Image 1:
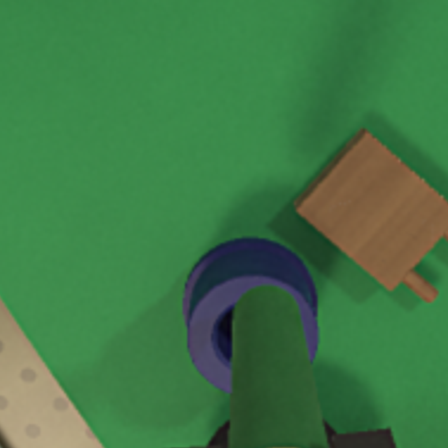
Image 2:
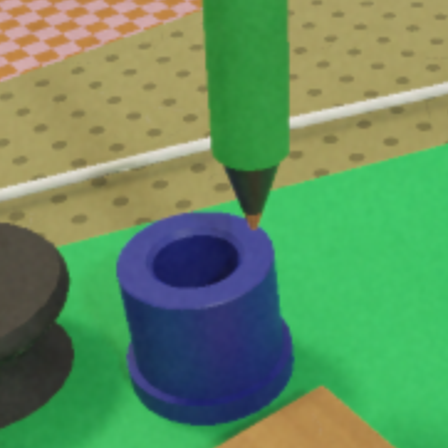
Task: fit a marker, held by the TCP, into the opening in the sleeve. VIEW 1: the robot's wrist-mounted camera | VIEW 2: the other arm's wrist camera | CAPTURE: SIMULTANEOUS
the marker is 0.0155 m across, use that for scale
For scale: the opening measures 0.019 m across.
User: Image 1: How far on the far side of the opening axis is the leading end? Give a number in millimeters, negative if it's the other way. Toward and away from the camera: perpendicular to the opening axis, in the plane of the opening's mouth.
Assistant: -14.4
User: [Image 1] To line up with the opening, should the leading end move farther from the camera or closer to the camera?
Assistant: Farther
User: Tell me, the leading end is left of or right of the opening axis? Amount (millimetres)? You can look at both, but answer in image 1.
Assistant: Right, 4.1 mm
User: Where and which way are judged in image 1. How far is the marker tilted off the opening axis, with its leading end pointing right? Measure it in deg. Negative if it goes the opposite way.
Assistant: 0.6
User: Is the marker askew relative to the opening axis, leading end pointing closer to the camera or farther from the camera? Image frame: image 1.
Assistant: Farther
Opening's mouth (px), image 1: [252, 337]
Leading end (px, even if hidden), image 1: [264, 297]
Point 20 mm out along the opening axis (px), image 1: [255, 364]
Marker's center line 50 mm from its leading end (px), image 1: [269, 354]
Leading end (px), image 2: [253, 227]
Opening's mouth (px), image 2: [195, 256]
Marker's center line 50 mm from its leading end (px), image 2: [245, 1]
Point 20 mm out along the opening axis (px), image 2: [182, 180]
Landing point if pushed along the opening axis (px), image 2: [258, 268]
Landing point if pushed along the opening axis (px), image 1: [263, 284]
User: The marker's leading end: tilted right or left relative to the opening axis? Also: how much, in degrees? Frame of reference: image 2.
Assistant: Left, 3.6°
